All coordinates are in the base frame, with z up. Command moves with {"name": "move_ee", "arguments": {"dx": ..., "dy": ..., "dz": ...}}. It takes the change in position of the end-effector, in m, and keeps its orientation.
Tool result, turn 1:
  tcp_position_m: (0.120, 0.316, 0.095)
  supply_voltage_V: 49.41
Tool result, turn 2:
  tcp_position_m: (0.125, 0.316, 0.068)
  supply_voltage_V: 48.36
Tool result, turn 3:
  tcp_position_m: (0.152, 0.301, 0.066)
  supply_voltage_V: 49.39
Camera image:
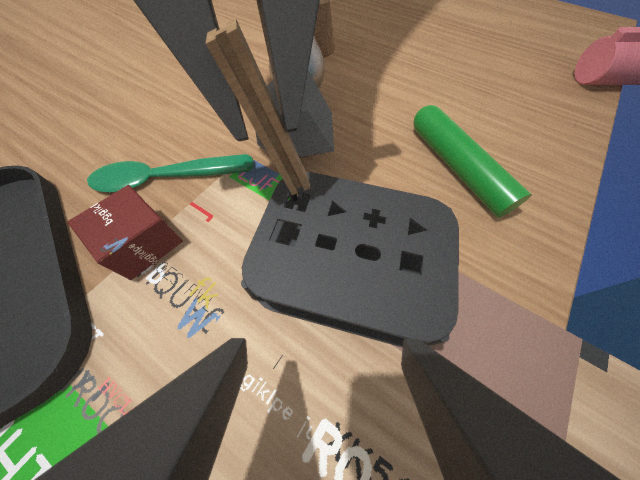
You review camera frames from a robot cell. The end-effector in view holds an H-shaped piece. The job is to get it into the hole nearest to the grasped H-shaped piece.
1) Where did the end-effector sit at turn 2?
(0.125, 0.316, 0.068)
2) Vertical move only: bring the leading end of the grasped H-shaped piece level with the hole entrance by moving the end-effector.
{"name": "move_ee", "arguments": {"dx": 0.000, "dy": 0.000, "dz": -0.008}}
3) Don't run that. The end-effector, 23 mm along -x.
{"name": "move_ee", "arguments": {"dx": -0.023, "dy": 0.000, "dz": 0.000}}
